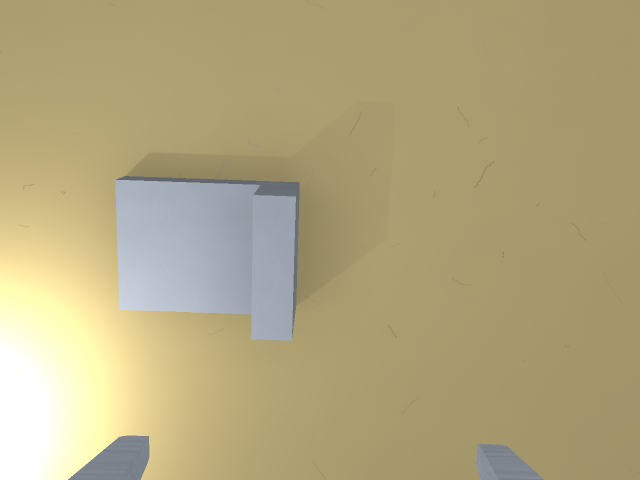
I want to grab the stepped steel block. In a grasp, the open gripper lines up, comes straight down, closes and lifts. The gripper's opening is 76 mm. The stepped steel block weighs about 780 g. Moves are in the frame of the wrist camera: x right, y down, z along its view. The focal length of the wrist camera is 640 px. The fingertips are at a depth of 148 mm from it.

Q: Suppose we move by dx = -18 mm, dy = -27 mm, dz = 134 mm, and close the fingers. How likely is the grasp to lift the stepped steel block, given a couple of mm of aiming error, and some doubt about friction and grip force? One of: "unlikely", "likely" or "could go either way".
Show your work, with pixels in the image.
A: Open fingertips: [188, 287] and [361, 291]
Their height above the table: 23 mm
Way in: clear.
The fingers overlap it by 22 mm from their tips.
Width at the pads: 16 mm
Once gripped, the pads press on it head-on.
Weight: about 780 g
Center of mass: [229, 250], 27 mm horizontally from the middle of where it's gripped
The pads can hold that.
Answer: likely

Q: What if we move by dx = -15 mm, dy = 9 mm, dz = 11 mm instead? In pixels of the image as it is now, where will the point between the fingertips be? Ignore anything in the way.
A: [252, 472]

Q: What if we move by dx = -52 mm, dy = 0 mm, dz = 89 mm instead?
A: [175, 371]

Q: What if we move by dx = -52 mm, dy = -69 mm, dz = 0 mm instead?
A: [91, 153]

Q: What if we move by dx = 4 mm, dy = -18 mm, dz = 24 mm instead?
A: [327, 353]
